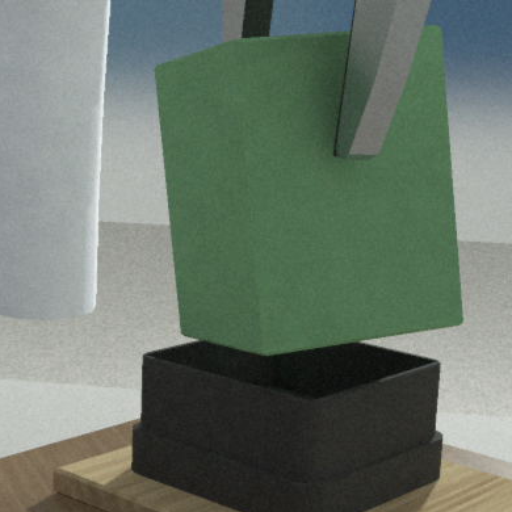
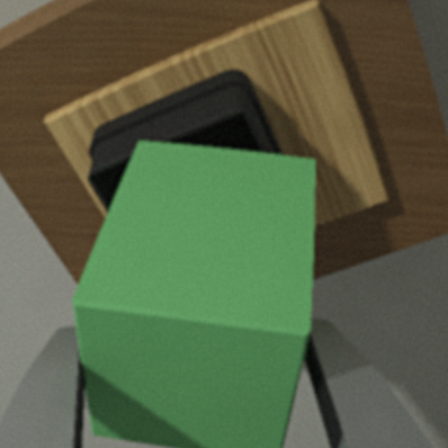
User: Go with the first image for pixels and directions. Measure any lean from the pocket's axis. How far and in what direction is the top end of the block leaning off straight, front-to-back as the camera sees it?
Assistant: 6° away from the camera
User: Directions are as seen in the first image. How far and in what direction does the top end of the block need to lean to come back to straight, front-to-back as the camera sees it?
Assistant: 6° toward the camera
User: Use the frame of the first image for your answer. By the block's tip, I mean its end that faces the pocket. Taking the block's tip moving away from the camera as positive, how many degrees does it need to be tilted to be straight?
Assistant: 6°
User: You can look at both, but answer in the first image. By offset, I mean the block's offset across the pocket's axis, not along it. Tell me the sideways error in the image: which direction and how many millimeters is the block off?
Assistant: Right, 5.4 mm
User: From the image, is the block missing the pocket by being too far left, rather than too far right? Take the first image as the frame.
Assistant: No
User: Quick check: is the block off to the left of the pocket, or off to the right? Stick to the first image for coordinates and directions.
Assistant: It's off to the right.
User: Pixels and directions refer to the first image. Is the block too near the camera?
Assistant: Yes
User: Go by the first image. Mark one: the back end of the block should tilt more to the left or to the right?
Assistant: right
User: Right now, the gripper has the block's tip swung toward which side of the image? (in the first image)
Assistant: Right
